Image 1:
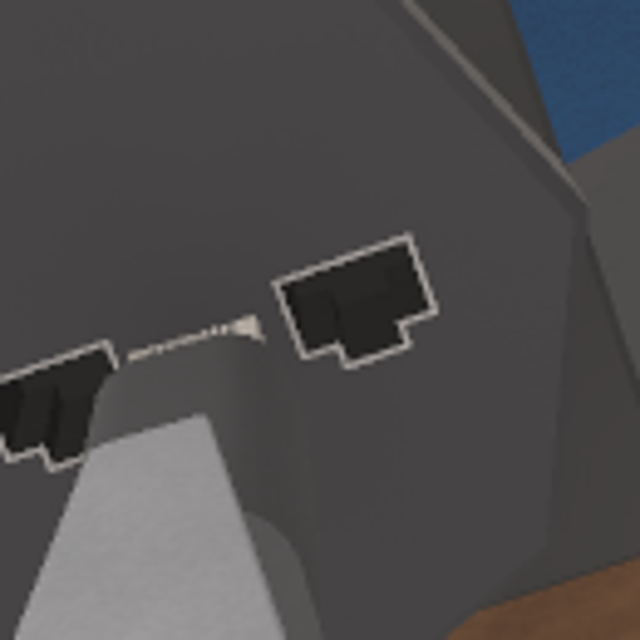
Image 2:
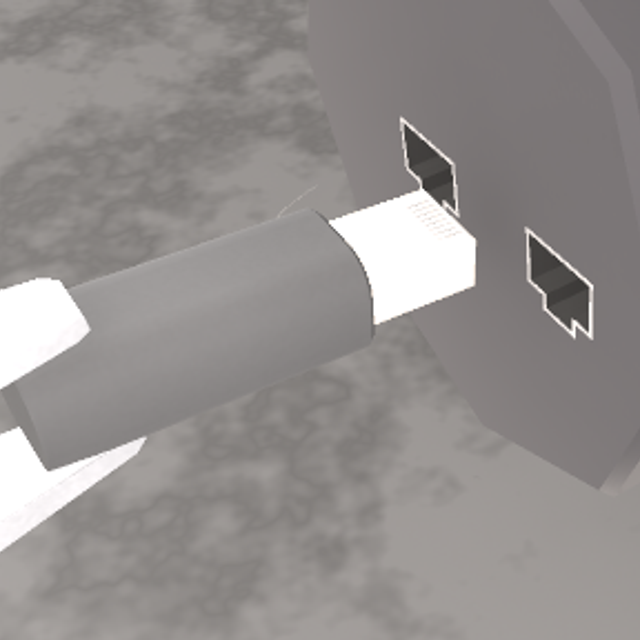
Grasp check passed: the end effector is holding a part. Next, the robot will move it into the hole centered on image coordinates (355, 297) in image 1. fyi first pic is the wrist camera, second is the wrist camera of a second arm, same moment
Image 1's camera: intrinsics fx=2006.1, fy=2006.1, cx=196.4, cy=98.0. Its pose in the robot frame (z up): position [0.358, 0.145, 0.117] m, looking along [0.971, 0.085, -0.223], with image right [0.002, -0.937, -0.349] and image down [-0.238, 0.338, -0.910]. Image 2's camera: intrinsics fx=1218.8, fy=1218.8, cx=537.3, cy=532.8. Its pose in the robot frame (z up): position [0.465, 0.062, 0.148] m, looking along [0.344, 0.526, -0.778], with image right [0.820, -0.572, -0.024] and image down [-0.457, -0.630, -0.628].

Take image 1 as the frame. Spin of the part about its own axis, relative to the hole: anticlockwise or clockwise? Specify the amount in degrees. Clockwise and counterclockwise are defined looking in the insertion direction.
3 deg clockwise
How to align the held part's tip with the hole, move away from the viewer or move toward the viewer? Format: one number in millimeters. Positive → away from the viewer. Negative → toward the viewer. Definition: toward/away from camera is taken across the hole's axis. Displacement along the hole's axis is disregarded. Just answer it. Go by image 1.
-2.9
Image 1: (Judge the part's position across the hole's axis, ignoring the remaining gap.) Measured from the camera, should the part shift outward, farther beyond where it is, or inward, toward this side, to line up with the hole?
Inward
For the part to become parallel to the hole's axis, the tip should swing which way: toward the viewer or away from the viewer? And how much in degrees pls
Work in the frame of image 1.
4 deg toward
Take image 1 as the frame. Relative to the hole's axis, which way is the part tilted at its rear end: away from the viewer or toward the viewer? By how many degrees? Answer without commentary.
4 deg toward
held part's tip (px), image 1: (204, 368)
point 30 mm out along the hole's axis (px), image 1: (385, 430)
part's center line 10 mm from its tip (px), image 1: (202, 404)
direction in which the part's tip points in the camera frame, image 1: [0.02, -0.16, 0.99]
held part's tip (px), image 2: (450, 236)
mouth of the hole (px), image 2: (559, 282)
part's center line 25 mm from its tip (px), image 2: (262, 305)
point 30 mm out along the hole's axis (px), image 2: (333, 390)
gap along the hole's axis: 5.9 mm
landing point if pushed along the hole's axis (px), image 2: (491, 218)
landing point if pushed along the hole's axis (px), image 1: (204, 344)
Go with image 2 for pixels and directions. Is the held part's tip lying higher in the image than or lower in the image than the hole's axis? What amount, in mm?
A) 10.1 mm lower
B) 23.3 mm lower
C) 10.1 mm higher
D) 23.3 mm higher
C
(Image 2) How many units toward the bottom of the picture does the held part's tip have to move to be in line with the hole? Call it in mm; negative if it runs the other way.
10.1
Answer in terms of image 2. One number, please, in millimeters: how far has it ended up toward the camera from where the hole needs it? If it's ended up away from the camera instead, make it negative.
-10.1 mm
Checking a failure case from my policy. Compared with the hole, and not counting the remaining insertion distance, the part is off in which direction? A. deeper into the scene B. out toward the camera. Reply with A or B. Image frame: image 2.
A
